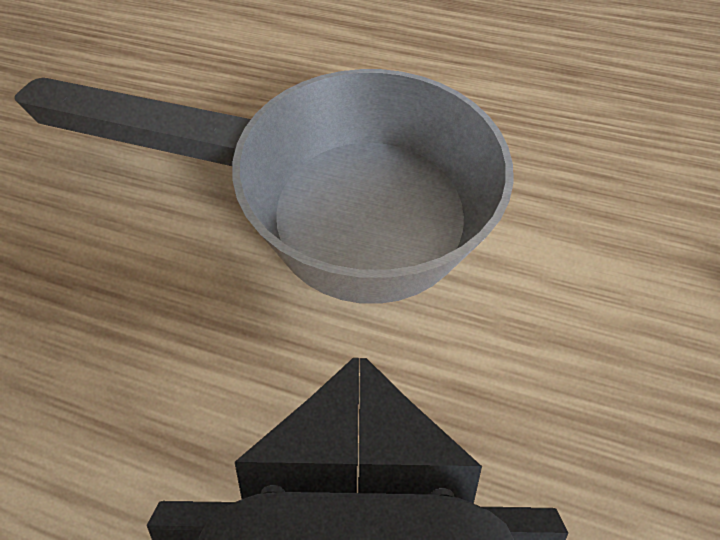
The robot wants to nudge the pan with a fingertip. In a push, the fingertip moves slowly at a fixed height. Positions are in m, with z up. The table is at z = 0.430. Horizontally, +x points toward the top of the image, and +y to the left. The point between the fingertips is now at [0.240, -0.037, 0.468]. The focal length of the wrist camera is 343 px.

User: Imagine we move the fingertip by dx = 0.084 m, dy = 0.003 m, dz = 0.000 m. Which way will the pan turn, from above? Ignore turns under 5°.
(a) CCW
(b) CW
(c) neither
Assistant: c

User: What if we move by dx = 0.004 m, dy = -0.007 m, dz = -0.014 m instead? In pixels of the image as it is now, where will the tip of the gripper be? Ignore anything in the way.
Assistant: [377, 368]

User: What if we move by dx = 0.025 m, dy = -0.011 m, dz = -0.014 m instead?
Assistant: [384, 318]

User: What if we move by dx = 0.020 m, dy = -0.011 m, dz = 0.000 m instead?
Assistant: [387, 319]
